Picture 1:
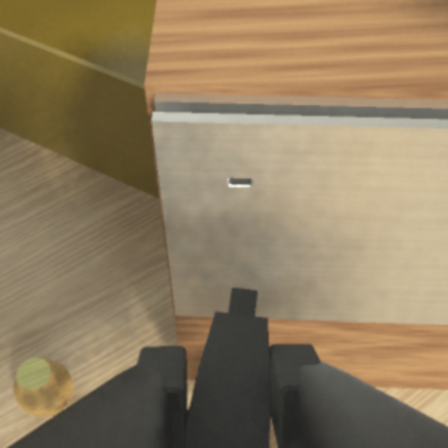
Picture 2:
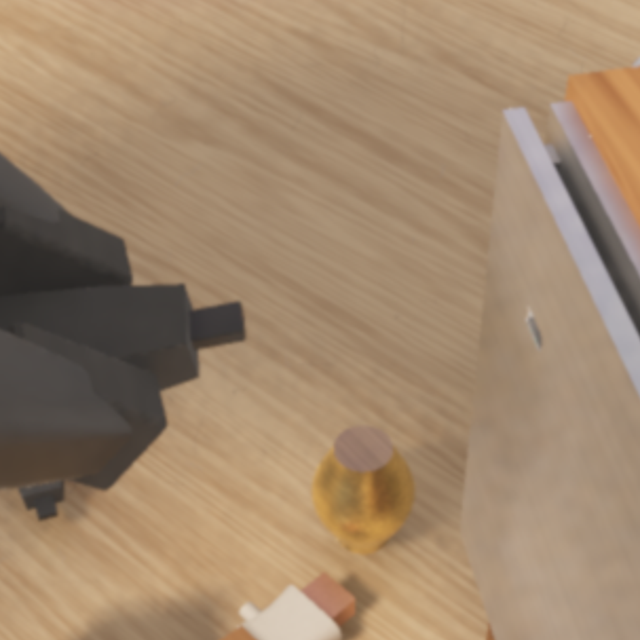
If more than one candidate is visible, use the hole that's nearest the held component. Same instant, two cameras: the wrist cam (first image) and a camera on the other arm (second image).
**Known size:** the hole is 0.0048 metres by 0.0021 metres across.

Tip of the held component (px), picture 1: (244, 290)
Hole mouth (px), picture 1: (240, 182)
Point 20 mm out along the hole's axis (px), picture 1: (238, 267)
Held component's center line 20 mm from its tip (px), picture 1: (229, 415)
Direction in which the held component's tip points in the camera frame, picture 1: [0.14, -0.92, 0.37]
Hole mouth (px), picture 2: (533, 328)
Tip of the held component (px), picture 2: (243, 320)
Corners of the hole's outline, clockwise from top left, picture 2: (528, 305), (541, 337), (539, 352), (526, 319)
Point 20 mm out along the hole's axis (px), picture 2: (343, 358)
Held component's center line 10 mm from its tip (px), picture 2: (140, 340)
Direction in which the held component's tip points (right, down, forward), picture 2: [0.98, -0.18, -0.06]
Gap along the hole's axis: 29.7 mm
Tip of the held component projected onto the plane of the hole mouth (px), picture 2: (545, 274)
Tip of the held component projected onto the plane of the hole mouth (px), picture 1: (246, 153)
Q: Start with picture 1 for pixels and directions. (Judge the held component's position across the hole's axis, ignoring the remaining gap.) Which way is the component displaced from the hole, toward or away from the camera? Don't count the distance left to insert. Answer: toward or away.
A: toward
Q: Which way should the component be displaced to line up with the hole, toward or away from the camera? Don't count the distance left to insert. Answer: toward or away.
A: away
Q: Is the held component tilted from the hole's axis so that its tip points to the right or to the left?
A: Right
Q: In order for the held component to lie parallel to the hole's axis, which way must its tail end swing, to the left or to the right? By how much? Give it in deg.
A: Right, 6°
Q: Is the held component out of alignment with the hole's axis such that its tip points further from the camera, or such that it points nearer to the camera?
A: Nearer
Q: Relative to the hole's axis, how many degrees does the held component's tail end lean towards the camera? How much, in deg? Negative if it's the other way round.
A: -8
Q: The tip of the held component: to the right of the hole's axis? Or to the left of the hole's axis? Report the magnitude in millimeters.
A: Right, 1.1 mm
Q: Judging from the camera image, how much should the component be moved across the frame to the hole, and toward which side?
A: 1.1 mm toward the left
